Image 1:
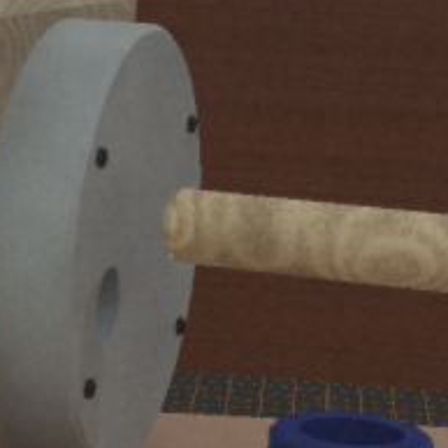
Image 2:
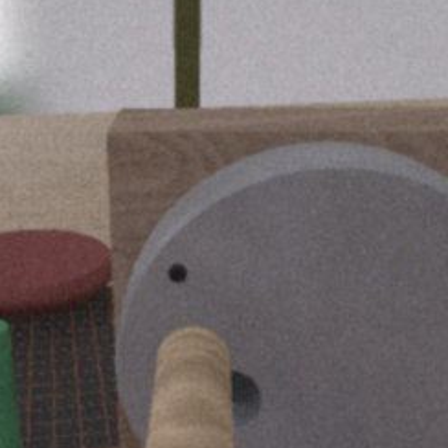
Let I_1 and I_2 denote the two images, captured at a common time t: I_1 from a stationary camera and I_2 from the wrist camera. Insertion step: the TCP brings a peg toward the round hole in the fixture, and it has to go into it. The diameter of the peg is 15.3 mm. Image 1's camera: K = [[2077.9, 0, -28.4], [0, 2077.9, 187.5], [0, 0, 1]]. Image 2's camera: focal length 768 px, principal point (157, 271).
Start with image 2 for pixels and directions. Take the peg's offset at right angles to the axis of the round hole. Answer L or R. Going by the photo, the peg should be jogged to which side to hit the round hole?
R

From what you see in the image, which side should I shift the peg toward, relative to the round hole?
The right

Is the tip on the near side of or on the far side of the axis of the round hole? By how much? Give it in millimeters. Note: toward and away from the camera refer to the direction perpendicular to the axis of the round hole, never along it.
20 mm to the near side

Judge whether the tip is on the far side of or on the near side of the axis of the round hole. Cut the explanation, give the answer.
Near side
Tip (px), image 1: (170, 224)
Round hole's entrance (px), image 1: (108, 304)
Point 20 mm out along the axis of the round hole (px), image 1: (198, 315)
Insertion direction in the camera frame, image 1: [-0.93, -0.09, 0.36]
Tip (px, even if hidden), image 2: (193, 354)
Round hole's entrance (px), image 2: (227, 400)
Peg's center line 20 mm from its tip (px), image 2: (191, 403)
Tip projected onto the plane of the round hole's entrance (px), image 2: (195, 324)
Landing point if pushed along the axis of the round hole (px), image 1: (101, 217)
